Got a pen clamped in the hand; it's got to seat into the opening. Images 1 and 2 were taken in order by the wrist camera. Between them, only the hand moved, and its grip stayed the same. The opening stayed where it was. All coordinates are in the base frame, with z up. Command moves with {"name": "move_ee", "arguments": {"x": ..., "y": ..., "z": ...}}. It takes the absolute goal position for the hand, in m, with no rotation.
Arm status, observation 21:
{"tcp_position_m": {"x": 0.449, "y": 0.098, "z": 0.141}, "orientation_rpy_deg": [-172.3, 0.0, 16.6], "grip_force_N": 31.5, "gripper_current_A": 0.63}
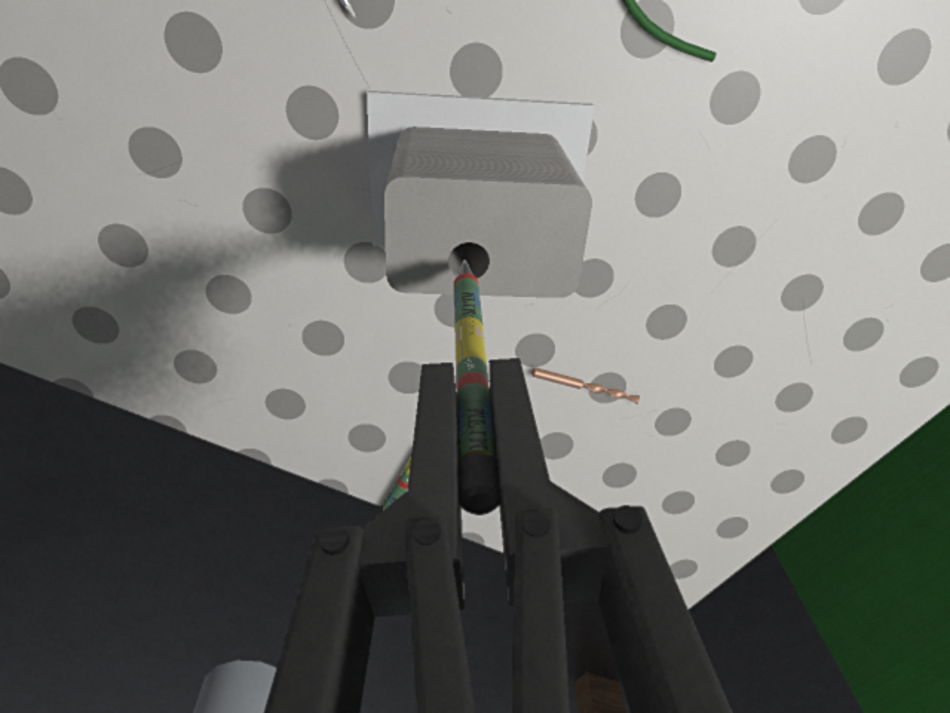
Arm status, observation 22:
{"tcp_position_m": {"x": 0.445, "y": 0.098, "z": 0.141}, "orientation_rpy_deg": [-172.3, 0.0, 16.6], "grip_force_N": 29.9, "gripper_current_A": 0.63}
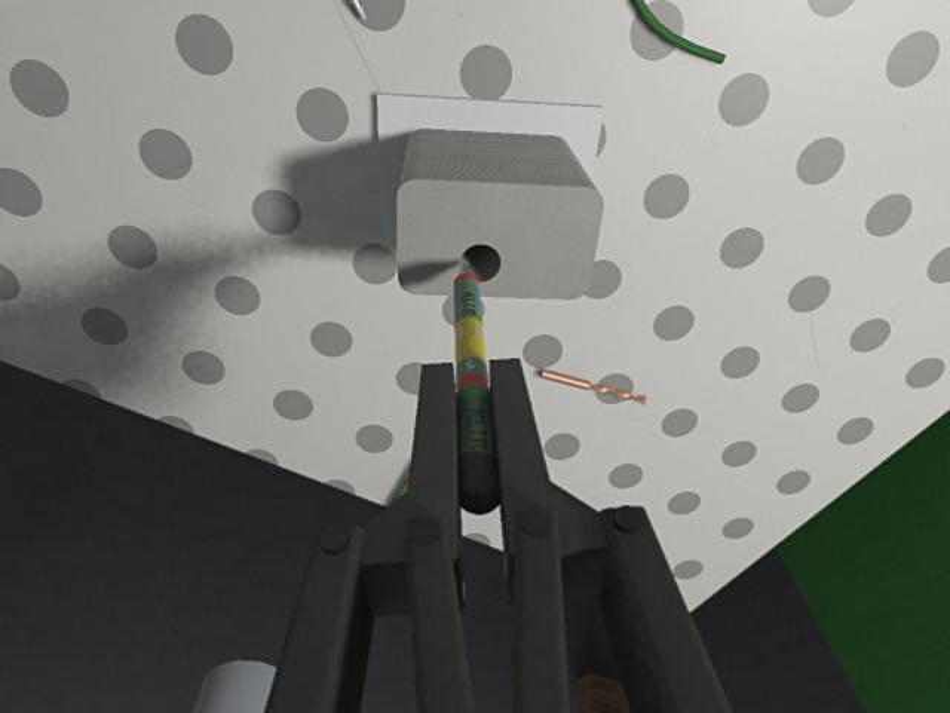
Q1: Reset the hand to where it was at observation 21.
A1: {"name": "move_ee", "arguments": {"x": 0.449, "y": 0.098, "z": 0.141}}
